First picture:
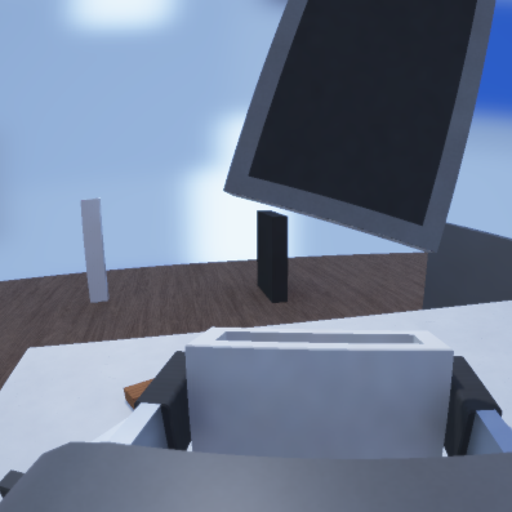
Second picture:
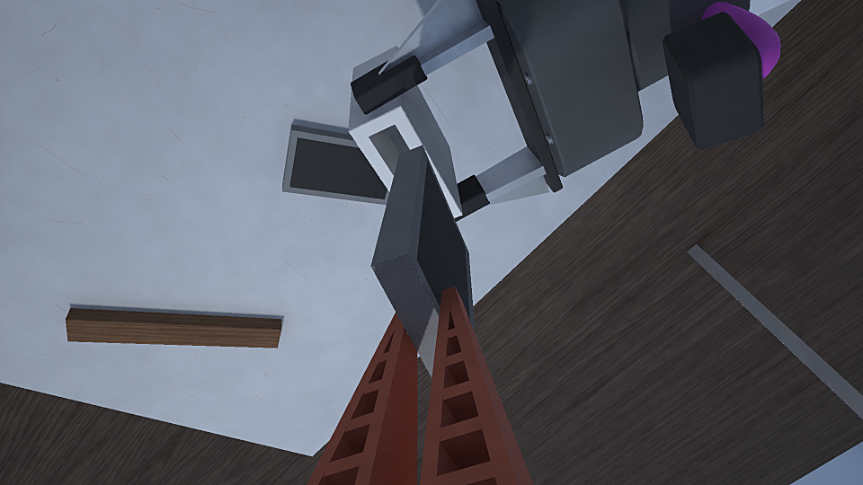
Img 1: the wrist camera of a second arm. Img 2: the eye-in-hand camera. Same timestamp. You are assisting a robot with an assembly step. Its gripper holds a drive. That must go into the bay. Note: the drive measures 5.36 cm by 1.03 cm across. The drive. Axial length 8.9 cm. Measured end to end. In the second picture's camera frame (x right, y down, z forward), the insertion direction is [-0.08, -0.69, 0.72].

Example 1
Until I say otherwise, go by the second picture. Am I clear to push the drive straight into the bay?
No. Swing the drive's tail end 5° right and 15° away from the camera, pivoting on its tip. Twist it 3° counterclockwise, as seen from its tail end. Move the drive 10.3 mm left and 6.1 mm away from the camera. Then slide it straight in.
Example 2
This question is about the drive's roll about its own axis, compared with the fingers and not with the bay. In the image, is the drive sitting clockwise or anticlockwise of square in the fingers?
clockwise
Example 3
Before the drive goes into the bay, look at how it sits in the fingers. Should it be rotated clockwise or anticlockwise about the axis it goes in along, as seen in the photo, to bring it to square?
It should be rotated anticlockwise.
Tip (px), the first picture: (329, 221)
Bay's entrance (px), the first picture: (319, 337)
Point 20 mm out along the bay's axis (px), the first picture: (320, 266)
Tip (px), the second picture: (435, 205)
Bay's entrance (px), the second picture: (410, 176)
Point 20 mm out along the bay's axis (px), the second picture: (412, 202)
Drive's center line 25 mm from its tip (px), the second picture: (434, 231)
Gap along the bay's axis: 31.7 mm
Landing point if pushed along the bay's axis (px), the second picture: (430, 163)
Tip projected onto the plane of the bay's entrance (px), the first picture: (327, 347)
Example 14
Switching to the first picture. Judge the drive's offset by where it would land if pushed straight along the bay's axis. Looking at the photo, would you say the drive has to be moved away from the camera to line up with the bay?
Yes
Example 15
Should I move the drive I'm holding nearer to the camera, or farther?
I should move it farther.
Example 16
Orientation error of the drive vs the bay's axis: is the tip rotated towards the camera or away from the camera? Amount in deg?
1° away
